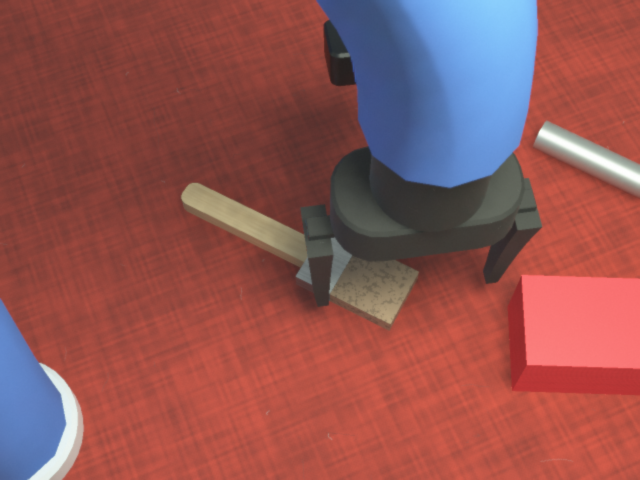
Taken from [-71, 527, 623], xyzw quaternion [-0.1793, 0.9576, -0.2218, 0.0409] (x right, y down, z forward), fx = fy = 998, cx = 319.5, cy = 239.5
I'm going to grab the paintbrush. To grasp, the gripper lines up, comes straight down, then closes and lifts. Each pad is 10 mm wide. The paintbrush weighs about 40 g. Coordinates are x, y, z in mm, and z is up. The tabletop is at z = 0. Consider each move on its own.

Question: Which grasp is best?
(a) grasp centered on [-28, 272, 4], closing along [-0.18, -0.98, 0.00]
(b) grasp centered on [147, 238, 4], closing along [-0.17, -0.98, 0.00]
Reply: (a)
